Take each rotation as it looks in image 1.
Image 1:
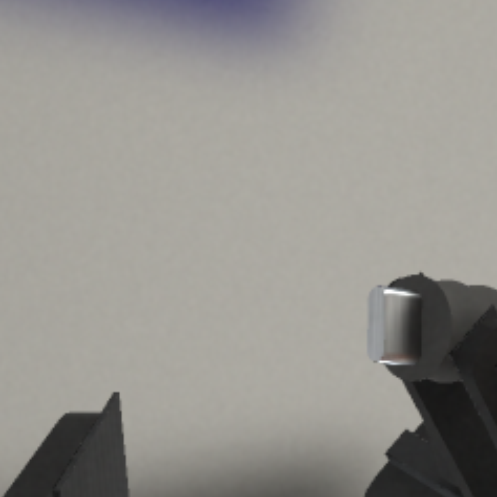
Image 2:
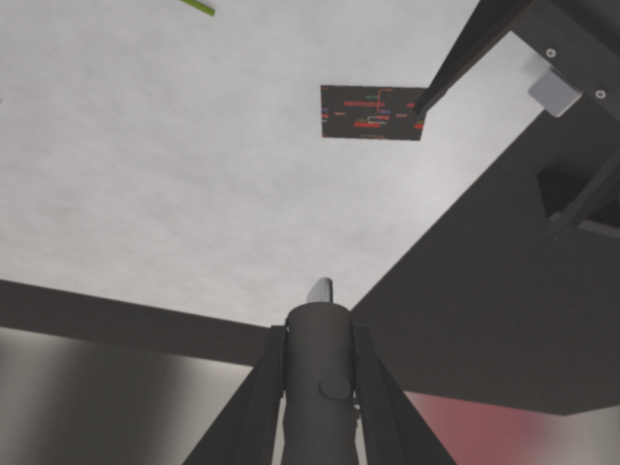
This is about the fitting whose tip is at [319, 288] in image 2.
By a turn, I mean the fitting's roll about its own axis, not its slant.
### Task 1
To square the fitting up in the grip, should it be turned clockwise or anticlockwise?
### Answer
Clockwise
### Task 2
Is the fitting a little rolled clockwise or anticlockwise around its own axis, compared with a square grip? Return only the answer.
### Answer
Anticlockwise
